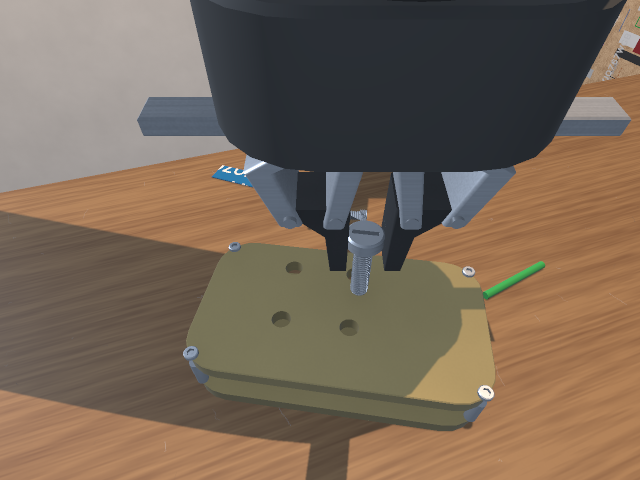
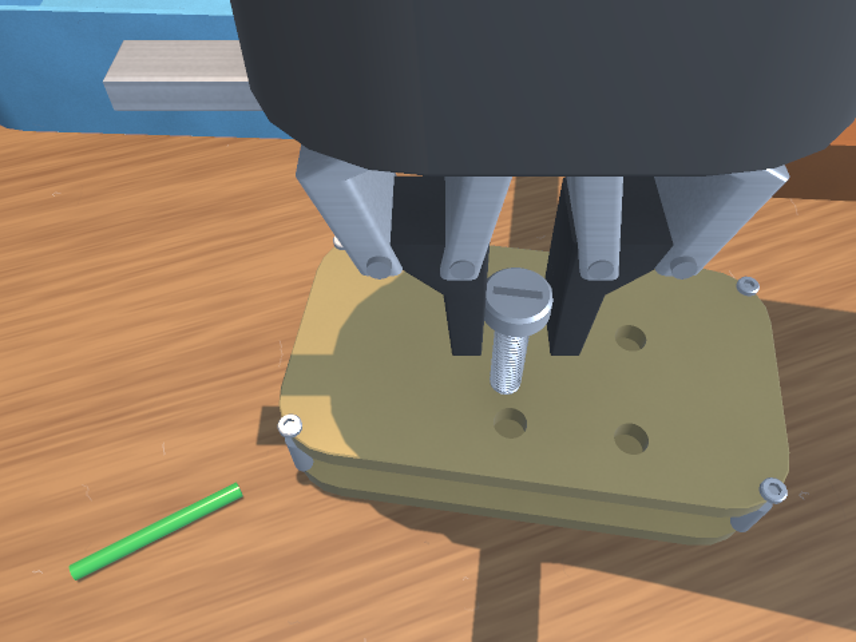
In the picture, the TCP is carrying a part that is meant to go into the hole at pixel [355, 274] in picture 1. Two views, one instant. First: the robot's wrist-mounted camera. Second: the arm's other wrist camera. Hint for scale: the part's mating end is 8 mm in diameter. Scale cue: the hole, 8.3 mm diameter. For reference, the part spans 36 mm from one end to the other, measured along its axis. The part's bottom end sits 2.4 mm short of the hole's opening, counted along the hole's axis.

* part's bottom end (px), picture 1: (358, 288)
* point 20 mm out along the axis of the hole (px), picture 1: (358, 245)
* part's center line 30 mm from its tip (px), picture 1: (364, 243)
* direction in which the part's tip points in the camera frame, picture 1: [0.00, 0.67, 0.74]
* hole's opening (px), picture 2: (510, 423)
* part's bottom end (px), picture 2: (505, 381)
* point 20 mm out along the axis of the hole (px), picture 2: (517, 382)
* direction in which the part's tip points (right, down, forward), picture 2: [0.00, 0.59, 0.81]
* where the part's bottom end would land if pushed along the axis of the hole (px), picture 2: (504, 386)
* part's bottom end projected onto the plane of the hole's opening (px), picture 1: (358, 292)
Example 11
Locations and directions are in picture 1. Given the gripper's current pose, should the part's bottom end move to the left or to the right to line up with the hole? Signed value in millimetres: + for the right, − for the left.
-2.3
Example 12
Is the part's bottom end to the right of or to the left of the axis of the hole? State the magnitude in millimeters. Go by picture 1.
right, 2.3 mm
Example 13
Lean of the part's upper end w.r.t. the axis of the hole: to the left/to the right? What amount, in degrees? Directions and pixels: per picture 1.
right, 0.3 degrees
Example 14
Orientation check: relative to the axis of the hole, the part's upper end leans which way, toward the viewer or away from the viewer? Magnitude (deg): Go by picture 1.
toward, 1.4 degrees
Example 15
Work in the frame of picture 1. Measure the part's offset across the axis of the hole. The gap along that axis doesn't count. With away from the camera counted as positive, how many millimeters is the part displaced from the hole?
-10.1 mm
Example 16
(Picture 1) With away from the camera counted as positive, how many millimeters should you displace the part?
10.1 mm
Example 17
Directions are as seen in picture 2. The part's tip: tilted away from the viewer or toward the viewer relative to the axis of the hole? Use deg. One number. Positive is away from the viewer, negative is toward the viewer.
-1.4
